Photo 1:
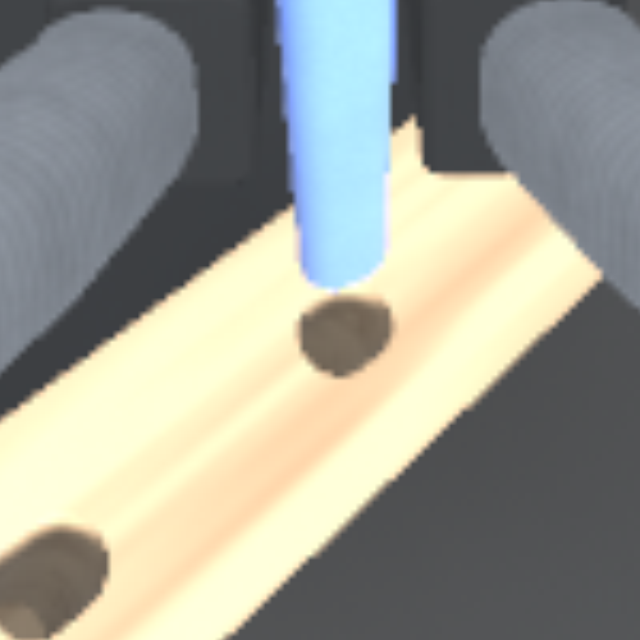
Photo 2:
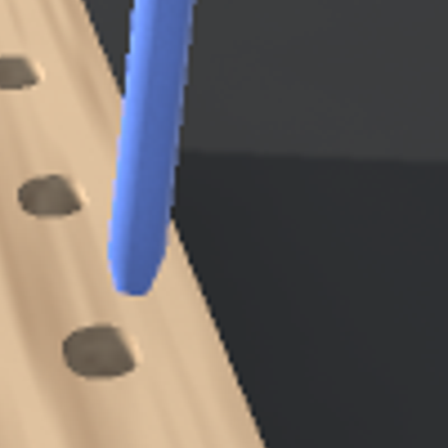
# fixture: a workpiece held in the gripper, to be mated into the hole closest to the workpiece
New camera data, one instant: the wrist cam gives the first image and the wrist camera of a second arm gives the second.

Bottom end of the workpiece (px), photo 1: (342, 270)
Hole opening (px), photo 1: (345, 327)
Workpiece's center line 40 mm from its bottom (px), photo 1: (337, 66)
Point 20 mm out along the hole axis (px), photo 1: (413, 247)
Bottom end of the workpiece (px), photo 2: (132, 289)
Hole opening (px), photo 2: (101, 351)
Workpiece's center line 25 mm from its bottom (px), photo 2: (158, 60)
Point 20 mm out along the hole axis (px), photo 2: (92, 189)
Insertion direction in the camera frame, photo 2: [0.04, 0.90, 0.43]
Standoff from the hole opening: 7.2 mm
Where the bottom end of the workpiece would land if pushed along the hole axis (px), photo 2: (135, 346)
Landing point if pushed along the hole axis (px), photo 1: (321, 298)

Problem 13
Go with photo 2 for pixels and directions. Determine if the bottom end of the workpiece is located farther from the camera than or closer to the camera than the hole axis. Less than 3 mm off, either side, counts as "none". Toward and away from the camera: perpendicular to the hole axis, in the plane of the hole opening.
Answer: none

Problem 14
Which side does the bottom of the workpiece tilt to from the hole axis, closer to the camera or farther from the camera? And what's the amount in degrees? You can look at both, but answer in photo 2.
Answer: Closer, 16.2°

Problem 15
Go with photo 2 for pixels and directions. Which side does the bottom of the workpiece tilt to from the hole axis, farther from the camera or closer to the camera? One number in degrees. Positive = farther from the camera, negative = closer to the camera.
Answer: -16.2

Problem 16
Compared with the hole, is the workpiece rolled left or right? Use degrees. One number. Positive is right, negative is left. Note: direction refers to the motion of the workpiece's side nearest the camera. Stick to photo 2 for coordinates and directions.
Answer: -22.2
